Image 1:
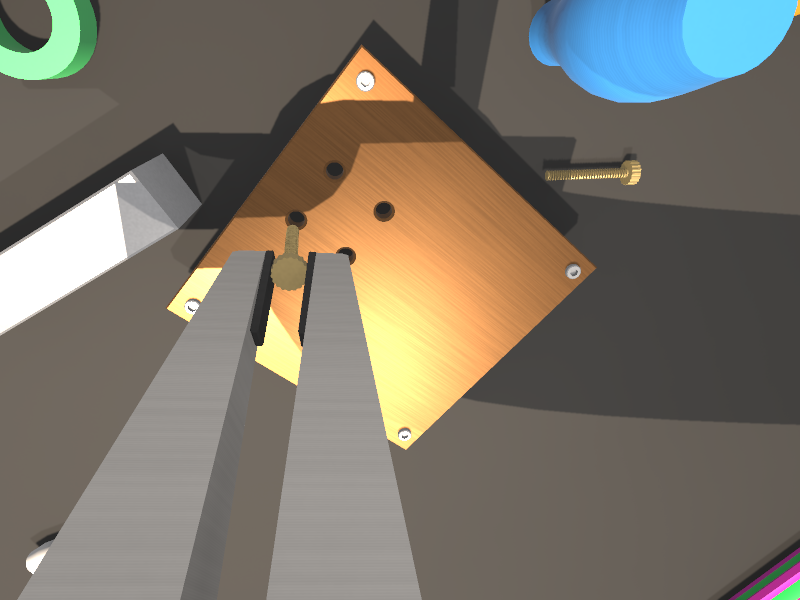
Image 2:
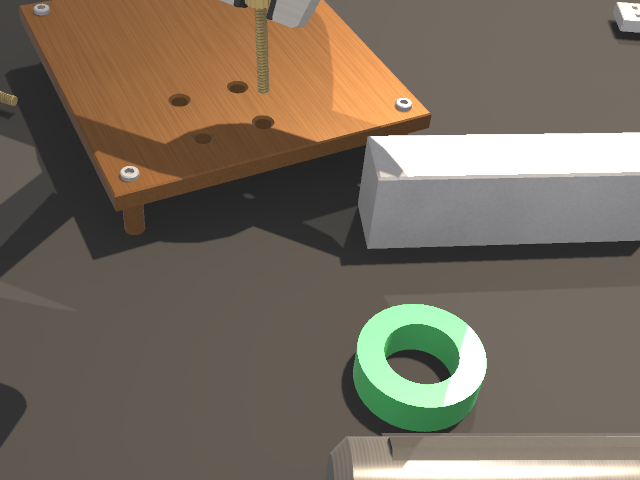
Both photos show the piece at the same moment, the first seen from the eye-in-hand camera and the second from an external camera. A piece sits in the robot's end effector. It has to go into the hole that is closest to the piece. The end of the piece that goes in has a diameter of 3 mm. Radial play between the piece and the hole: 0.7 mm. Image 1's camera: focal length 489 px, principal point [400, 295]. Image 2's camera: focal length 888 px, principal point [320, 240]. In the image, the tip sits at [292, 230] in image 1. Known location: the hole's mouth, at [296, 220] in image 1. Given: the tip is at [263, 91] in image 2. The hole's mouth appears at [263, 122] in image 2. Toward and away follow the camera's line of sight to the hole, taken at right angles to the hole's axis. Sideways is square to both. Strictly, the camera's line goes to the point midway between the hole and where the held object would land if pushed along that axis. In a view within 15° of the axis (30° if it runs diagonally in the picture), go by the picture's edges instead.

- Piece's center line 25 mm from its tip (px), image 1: [289, 270]
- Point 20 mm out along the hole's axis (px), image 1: [288, 246]
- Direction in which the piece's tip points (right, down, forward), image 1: [-0.17, -0.43, 0.88]
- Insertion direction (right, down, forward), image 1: [-0.11, -0.44, 0.89]
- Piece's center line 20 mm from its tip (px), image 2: [261, 18]
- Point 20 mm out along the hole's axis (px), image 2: [265, 54]
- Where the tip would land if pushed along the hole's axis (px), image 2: [262, 122]
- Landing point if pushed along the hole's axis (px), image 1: [296, 218]
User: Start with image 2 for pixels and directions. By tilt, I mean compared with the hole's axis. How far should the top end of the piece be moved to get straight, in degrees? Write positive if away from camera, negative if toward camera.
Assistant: -2°
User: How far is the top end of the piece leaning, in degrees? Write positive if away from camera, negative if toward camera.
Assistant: +2°
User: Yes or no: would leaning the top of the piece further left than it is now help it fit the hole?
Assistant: no
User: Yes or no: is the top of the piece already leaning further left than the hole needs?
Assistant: yes
